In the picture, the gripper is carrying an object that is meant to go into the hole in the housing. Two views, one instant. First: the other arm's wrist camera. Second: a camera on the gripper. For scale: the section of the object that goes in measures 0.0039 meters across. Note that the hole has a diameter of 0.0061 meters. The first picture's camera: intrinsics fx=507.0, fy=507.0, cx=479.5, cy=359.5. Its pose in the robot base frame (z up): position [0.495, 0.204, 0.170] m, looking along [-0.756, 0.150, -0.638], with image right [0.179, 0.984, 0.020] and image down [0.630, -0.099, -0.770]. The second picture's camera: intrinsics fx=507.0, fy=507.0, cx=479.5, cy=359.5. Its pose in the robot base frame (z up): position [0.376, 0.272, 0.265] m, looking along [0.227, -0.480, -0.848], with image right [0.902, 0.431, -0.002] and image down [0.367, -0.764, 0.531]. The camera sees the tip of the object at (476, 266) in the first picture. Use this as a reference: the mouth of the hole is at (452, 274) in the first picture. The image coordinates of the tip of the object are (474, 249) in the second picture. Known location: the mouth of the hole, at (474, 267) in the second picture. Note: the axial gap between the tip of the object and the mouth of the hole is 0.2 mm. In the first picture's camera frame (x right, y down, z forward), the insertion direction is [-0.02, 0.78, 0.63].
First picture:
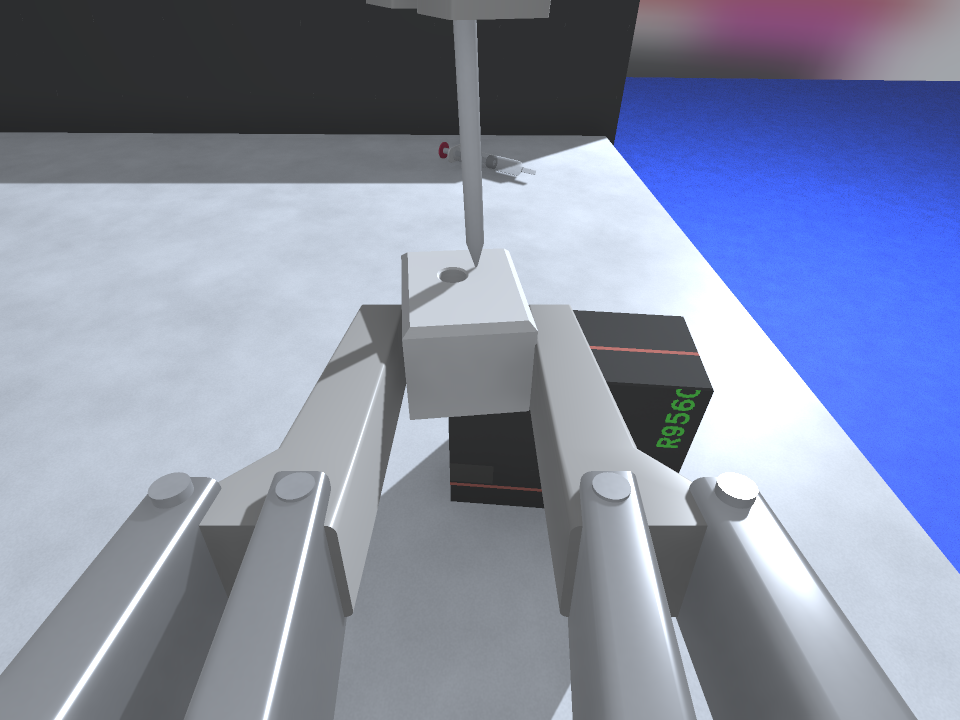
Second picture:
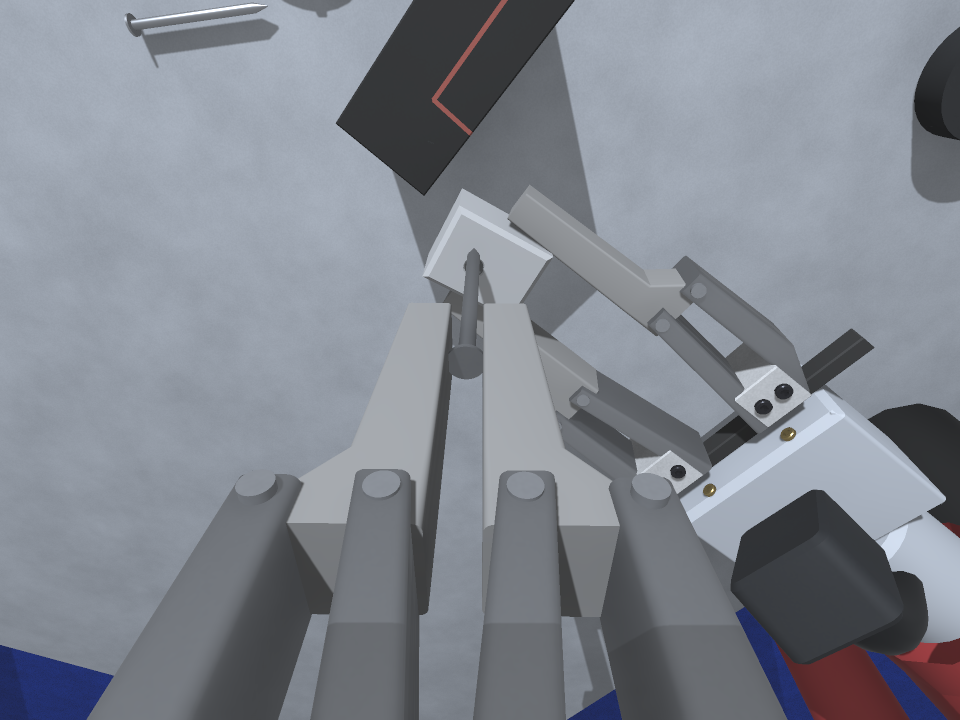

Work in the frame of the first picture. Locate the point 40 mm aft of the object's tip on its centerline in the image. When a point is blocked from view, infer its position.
(466, 59)

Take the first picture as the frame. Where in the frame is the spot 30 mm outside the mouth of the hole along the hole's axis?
(450, 126)

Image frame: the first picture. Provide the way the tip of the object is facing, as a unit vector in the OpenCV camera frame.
[0.04, 0.76, 0.65]

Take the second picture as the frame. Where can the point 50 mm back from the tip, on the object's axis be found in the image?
(467, 337)

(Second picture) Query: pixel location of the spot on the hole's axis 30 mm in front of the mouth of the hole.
(471, 310)

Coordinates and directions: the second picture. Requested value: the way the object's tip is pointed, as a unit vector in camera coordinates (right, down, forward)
[0.02, -0.58, 0.82]

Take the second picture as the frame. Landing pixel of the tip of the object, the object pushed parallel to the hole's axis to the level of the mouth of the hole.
(474, 248)

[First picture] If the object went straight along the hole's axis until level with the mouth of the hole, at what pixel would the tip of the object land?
(476, 266)

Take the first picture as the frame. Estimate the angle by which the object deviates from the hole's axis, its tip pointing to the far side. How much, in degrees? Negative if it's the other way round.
2

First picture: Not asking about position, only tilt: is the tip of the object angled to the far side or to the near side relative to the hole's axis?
Far side

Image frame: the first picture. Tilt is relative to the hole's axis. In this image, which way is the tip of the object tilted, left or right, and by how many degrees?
Right, 3 degrees

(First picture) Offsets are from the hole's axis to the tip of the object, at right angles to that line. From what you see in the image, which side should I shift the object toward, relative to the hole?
The left

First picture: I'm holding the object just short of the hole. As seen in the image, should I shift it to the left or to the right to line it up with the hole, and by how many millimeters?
To the left, 5 mm

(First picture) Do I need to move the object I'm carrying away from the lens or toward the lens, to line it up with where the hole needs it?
I need to move it toward the lens.

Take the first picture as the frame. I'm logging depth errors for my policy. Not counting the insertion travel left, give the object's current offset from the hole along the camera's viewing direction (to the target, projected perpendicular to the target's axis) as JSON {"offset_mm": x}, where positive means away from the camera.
{"offset_mm": 3}

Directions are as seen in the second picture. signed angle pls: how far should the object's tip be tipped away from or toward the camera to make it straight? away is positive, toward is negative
+4°

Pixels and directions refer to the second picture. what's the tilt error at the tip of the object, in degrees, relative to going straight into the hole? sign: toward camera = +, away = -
+4°
